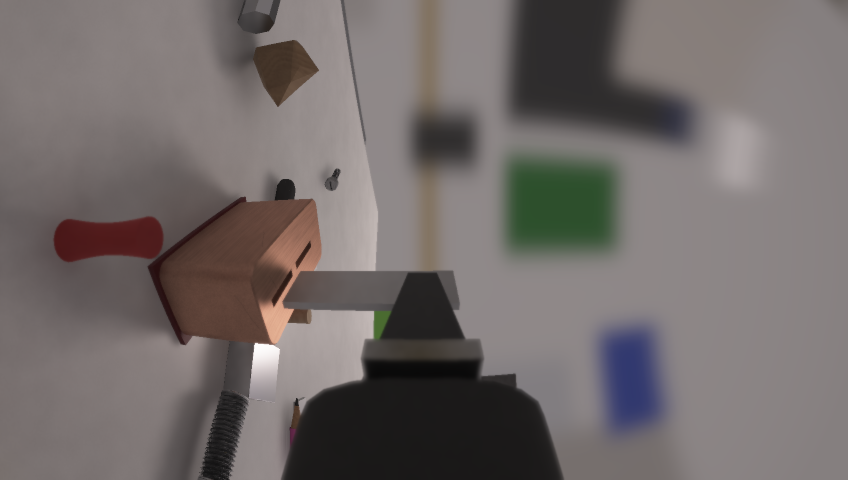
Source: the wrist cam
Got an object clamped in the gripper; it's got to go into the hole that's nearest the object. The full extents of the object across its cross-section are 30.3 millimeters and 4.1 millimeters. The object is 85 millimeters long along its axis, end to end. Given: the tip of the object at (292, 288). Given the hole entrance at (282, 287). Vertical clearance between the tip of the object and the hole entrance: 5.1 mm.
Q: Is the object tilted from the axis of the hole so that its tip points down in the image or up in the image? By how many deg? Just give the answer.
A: 0°
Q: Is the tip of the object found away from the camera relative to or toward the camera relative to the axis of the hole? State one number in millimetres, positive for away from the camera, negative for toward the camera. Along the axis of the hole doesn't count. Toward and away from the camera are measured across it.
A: 1.2
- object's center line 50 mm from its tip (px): (386, 289)
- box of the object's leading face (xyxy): [281, 270, 301, 308]
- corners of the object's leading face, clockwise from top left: (300, 270), (301, 277), (283, 308), (281, 301)
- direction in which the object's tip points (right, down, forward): [-1.00, 0.01, -0.02]
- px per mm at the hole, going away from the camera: 0.7
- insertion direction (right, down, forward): [-1.00, 0.01, -0.02]
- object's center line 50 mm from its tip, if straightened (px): (386, 289)
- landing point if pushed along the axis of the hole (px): (283, 288)
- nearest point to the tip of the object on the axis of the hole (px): (291, 287)
